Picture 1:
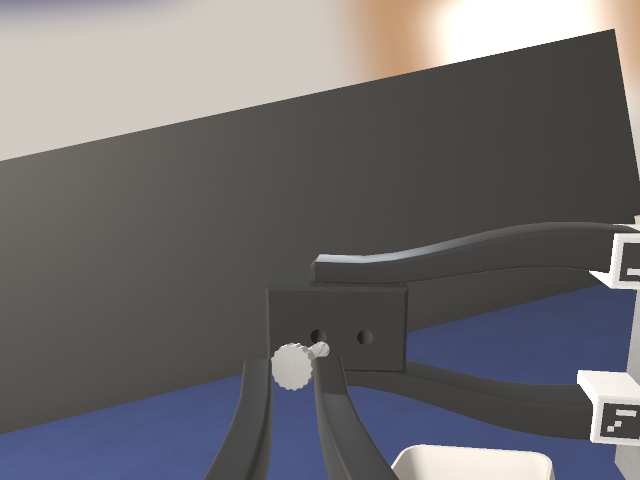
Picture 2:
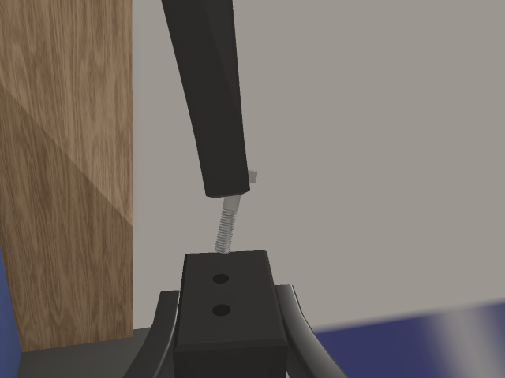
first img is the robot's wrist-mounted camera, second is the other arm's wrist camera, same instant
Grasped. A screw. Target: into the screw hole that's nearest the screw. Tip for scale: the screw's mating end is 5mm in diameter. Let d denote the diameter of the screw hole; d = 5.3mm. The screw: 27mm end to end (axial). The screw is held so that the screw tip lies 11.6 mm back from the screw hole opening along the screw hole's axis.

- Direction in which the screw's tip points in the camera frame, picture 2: [-0.20, 0.97, 0.11]
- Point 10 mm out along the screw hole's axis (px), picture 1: (316, 349)
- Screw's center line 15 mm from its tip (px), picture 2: (231, 204)

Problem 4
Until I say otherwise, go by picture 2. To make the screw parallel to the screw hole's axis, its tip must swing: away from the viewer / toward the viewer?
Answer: Away

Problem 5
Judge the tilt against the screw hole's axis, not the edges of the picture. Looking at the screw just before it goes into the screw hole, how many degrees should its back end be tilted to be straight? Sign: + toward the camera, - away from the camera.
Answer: +15°
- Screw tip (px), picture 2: (222, 251)

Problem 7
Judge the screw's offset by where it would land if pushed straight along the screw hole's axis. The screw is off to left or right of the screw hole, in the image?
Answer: Right

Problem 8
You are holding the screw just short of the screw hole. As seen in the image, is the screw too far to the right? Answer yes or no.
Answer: Yes
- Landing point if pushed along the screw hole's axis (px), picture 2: (222, 282)
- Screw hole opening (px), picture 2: (220, 278)

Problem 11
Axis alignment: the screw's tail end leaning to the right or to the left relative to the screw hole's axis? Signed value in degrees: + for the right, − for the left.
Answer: 13

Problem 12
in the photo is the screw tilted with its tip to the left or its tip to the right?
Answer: left
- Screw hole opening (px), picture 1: (318, 336)
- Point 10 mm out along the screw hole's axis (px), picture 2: (219, 252)
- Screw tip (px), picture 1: (322, 349)

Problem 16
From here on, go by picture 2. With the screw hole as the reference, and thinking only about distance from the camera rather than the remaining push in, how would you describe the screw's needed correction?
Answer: Further from the camera

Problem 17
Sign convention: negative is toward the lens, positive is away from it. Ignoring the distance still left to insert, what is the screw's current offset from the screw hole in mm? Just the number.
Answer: -2.0
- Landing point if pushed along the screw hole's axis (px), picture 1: (324, 334)

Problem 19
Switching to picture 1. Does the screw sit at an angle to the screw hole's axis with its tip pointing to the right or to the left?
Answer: Right

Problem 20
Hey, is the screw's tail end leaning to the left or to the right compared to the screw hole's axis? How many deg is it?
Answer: Left, 17°

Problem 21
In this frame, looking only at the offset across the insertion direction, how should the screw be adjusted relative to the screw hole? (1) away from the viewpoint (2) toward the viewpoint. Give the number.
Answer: 1

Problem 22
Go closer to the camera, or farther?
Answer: Farther.
